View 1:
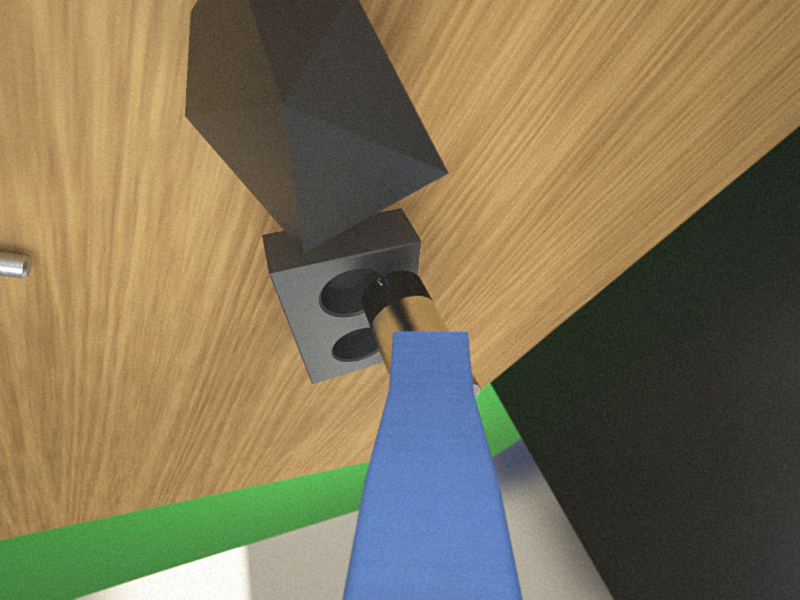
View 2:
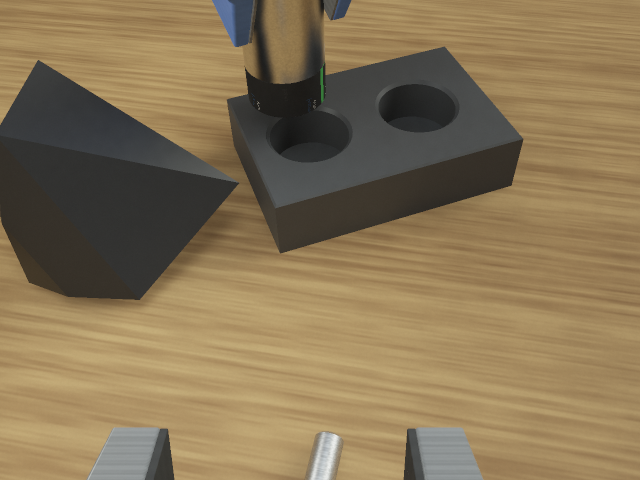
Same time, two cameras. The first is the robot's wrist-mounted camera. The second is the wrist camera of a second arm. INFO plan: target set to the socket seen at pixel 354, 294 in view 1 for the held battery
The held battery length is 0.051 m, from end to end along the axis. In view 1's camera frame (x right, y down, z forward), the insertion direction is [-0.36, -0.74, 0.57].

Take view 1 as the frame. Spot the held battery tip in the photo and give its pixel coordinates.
[392, 293]
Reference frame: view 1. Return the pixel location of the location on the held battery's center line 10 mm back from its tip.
[400, 312]
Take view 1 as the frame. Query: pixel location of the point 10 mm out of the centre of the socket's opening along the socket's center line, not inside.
[360, 313]
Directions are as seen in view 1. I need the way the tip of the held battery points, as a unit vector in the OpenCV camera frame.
[-0.36, -0.74, 0.57]
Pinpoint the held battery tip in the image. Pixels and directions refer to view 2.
[287, 93]
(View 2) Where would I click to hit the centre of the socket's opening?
[309, 132]
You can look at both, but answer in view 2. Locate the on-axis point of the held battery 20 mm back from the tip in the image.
[283, 42]
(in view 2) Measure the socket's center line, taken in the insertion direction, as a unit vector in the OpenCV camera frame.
[0.03, 0.65, 0.76]
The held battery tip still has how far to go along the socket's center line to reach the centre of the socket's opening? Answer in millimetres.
7 mm
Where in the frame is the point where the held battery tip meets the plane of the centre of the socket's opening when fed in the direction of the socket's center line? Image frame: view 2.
[288, 109]
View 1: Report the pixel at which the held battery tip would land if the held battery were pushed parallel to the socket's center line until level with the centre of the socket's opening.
[386, 282]
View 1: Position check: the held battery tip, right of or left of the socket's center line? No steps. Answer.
right
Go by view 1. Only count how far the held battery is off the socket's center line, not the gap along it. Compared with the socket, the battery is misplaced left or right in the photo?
Right
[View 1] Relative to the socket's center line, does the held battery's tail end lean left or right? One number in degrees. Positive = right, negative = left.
0
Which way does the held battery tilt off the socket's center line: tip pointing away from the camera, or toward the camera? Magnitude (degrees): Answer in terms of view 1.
0°
